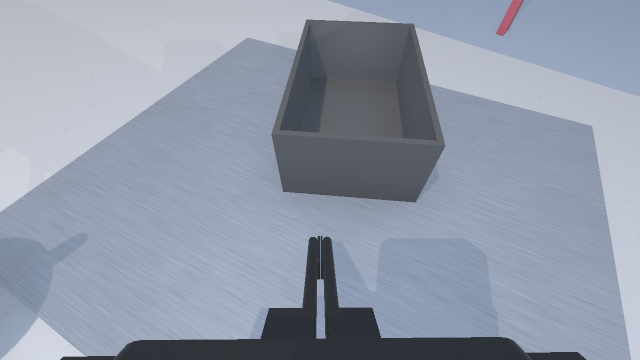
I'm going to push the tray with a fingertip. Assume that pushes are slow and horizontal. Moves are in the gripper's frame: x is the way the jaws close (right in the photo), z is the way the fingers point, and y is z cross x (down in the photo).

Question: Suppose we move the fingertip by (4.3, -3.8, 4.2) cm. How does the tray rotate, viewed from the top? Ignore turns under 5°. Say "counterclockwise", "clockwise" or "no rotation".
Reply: counterclockwise

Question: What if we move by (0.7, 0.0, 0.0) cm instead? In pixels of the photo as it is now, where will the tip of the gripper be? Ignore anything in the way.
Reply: (331, 243)

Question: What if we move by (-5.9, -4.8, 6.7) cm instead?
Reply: (245, 152)

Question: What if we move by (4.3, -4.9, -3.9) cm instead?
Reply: (424, 170)

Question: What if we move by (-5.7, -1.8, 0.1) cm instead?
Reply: (221, 214)

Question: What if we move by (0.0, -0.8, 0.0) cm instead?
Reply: (320, 231)

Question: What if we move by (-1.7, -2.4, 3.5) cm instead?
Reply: (295, 189)

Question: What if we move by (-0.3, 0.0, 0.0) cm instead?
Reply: (314, 243)
